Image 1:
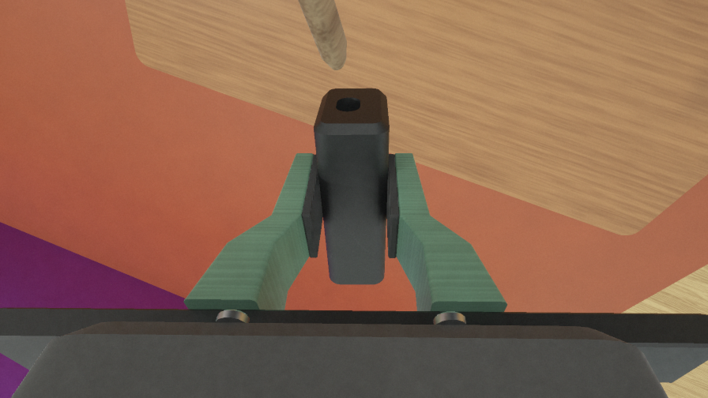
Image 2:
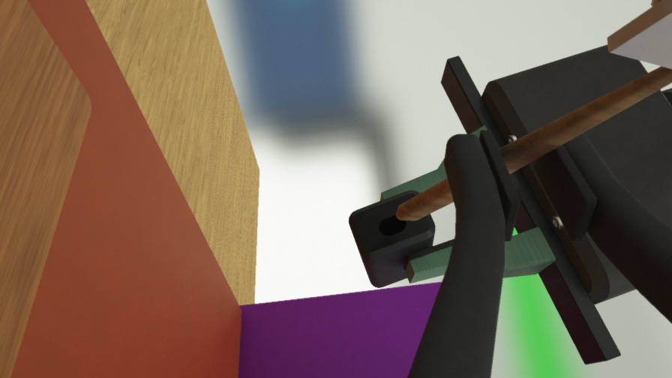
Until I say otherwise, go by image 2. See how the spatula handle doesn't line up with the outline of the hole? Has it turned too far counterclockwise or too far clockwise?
clockwise
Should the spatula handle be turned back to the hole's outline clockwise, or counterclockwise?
counterclockwise
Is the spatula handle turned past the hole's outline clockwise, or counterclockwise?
clockwise
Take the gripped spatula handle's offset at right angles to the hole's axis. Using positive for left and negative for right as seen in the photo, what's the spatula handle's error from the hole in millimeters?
-3 mm
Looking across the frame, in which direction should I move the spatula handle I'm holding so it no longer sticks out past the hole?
To the left.
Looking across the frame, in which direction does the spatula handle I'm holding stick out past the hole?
To the right.
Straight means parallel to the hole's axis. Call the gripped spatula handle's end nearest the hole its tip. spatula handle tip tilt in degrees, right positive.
-28
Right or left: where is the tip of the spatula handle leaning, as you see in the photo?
left
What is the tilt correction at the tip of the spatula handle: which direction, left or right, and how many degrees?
Right, 28°
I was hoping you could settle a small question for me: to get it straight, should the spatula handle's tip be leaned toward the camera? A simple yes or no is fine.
Yes
